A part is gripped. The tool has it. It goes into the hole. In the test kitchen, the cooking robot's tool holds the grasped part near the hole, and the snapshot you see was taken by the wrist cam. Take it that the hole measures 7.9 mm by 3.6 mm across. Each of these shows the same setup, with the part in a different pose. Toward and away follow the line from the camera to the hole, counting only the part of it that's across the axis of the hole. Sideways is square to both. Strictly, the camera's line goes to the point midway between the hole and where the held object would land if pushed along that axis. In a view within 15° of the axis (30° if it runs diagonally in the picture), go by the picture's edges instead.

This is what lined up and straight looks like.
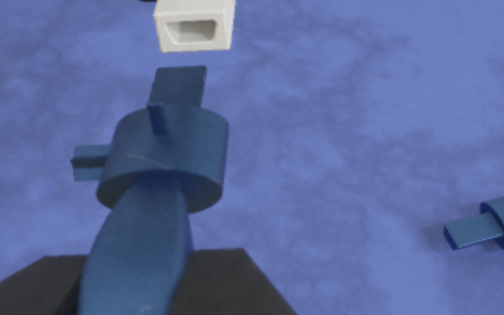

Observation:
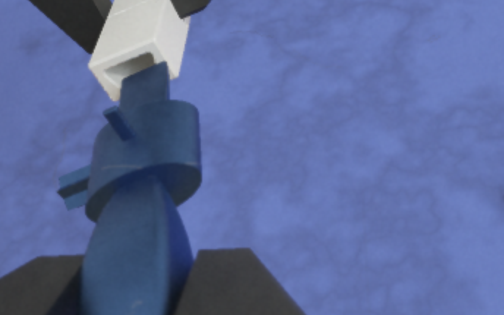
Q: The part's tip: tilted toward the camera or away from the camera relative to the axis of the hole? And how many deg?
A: away, 3°
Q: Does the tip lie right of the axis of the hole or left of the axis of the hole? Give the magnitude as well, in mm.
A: right, 2 mm
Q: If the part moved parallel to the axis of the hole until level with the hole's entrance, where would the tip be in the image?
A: [149, 74]
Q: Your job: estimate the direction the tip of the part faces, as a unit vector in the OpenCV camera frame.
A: [-0.13, -0.68, 0.72]
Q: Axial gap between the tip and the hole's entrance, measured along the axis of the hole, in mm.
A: 1 mm

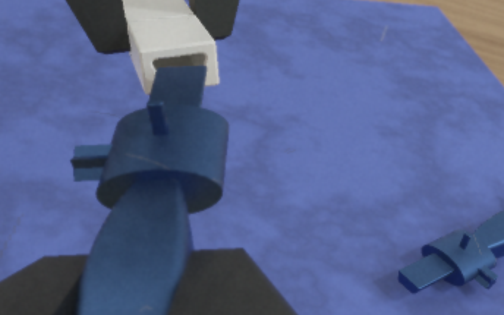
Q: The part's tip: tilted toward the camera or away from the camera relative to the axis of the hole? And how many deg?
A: toward, 3°
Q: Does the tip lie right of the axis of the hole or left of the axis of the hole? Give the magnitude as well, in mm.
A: 0 mm
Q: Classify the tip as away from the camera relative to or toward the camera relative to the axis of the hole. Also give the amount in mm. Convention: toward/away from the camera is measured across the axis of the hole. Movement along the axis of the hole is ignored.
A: 0 mm
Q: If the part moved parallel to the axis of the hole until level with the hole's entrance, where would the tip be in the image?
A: [180, 69]
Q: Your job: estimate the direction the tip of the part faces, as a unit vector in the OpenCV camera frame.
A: [-0.02, -0.69, 0.73]
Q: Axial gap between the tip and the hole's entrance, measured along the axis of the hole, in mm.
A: 2 mm

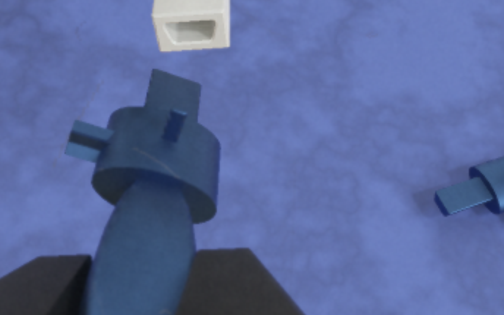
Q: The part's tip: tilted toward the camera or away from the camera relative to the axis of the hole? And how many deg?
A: away, 8°
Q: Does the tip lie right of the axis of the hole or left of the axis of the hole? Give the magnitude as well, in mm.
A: left, 2 mm
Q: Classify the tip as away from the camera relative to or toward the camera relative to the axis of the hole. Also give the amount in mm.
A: away, 1 mm
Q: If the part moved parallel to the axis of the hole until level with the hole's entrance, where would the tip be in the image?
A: [178, 36]
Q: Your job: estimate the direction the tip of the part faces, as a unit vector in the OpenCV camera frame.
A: [-0.05, -0.66, 0.75]
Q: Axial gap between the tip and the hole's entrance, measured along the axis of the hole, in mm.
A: 12 mm
